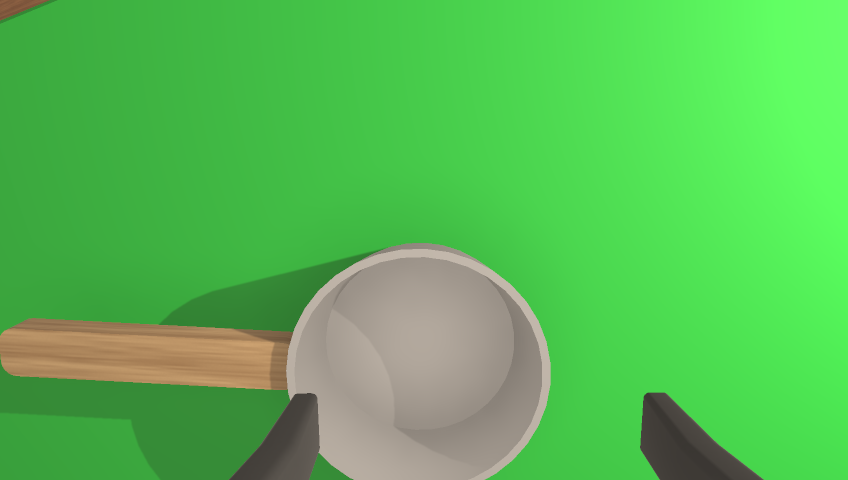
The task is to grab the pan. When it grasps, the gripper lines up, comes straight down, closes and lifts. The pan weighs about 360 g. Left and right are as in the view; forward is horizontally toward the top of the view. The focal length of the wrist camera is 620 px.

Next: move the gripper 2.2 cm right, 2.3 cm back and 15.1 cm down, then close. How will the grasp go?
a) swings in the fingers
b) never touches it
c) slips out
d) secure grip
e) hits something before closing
a
